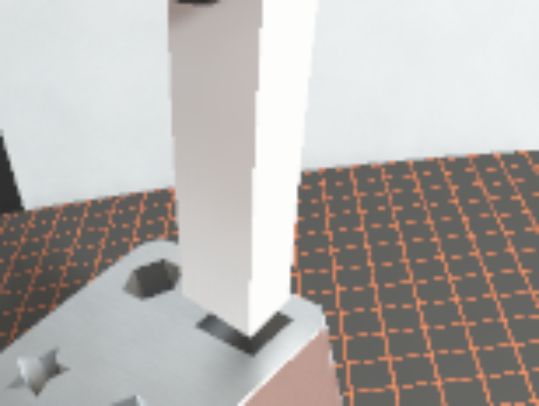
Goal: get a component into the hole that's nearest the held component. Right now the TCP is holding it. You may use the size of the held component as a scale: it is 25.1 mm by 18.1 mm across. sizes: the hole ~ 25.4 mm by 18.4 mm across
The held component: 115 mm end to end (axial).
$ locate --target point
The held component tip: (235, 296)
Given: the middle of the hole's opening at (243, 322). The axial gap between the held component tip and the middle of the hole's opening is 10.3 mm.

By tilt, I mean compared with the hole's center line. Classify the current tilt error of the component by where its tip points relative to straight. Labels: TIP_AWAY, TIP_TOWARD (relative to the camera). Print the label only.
TIP_AWAY
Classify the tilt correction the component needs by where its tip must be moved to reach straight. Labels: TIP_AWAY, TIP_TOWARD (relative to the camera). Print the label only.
TIP_TOWARD
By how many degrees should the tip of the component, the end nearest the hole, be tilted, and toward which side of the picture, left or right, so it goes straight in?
10° to the right
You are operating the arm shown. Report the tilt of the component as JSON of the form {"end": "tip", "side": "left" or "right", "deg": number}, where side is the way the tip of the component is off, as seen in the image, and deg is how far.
{"end": "tip", "side": "left", "deg": 10}
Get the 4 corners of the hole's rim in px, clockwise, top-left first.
(193, 326), (235, 292), (294, 319), (252, 356)
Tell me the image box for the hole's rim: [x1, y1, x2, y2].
[193, 292, 294, 356]
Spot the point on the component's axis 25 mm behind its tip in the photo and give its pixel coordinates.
(235, 237)
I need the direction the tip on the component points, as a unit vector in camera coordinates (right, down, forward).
[-0.15, 0.56, 0.81]
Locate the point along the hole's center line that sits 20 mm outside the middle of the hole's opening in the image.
(228, 270)
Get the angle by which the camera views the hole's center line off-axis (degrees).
50
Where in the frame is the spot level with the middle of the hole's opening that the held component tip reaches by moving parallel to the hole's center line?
(243, 322)
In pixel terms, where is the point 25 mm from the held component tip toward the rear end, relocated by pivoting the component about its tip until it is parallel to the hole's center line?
(216, 226)
